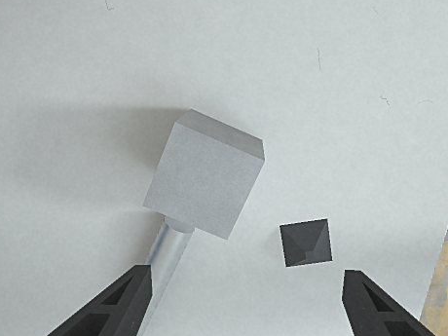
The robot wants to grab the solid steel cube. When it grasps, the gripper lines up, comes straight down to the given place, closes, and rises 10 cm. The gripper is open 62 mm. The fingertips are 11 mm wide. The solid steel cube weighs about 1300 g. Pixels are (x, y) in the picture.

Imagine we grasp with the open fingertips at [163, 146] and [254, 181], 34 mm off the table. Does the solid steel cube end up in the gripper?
Yes.
